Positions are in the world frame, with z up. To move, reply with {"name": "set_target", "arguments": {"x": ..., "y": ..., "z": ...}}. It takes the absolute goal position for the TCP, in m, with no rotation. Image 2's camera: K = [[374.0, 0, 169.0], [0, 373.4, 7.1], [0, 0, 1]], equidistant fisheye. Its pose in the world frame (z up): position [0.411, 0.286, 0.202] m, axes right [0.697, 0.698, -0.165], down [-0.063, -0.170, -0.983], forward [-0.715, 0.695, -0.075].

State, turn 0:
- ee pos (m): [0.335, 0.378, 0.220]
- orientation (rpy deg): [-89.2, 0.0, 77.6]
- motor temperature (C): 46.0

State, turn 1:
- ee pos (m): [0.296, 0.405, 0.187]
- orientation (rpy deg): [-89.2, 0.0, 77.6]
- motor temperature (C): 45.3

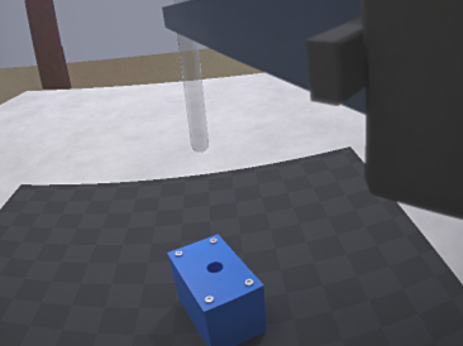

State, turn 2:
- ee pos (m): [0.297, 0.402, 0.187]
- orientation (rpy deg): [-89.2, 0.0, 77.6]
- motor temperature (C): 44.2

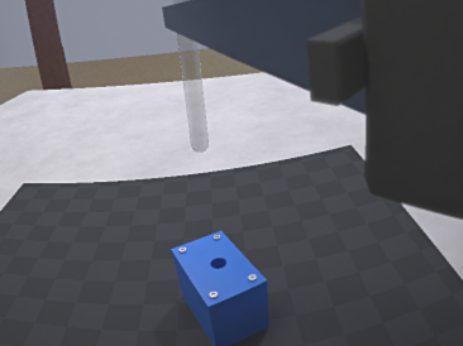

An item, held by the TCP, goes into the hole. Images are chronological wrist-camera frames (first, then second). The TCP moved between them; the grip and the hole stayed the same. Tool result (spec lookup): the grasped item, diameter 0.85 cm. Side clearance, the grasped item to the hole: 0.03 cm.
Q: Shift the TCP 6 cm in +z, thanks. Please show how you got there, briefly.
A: Now at [0.297, 0.402, 0.187]
Move by [0.000, 0.000, 0.060]
x: 0.297 + 0.000 = 0.297
y: 0.402 + 0.000 = 0.402
z: 0.187 + 0.060 = 0.247
Answer: {"name": "set_target", "arguments": {"x": 0.297, "y": 0.402, "z": 0.247}}
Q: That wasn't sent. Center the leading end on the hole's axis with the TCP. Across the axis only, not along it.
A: {"name": "set_target", "arguments": {"x": 0.297, "y": 0.402, "z": 0.187}}
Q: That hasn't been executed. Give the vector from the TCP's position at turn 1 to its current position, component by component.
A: [0.001, -0.003, 0.000]
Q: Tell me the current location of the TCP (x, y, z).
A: [0.297, 0.402, 0.187]
